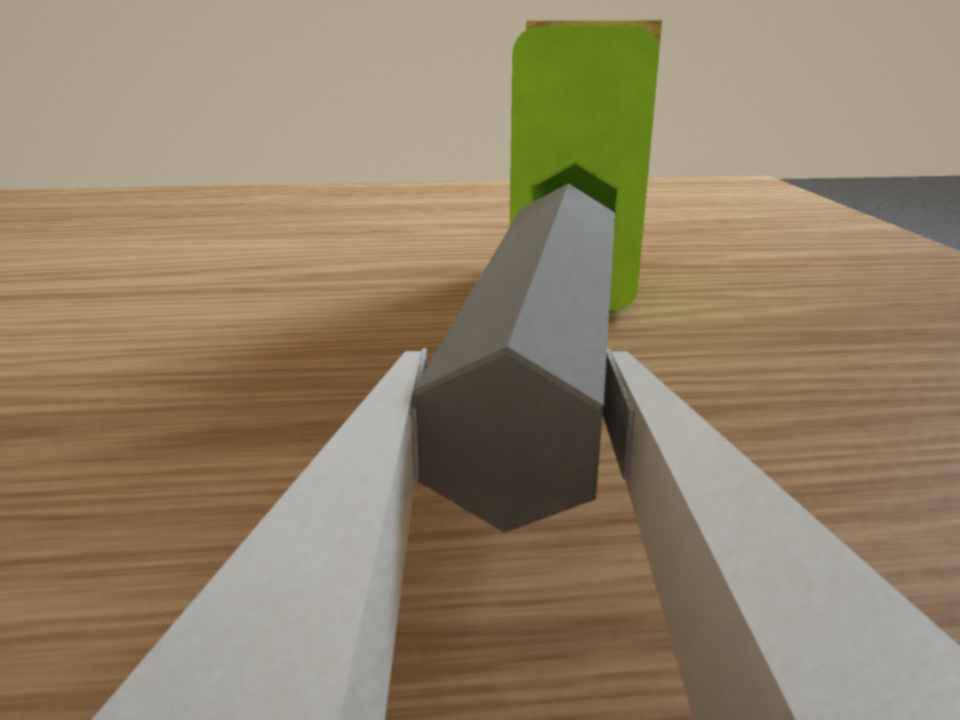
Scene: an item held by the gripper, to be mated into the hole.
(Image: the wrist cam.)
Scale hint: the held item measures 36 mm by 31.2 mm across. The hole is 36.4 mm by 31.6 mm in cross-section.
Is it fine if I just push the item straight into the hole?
Yes. It's lined up and straight, so push it straight in.

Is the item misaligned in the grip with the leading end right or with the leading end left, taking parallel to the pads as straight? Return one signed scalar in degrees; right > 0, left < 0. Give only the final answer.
10.2

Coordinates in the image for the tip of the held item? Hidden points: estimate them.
[565, 237]

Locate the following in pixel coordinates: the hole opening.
[573, 213]

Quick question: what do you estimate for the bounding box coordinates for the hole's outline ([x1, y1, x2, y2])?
[531, 167, 616, 257]

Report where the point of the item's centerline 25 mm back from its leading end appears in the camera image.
[559, 257]

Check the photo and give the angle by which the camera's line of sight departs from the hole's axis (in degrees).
13.0

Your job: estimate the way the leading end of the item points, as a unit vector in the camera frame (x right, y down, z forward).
[0.18, -0.40, 0.90]

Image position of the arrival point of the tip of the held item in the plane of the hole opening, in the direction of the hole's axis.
[572, 213]

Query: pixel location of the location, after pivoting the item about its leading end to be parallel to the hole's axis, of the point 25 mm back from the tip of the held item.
[559, 257]

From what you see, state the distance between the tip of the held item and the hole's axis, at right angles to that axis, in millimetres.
0.1
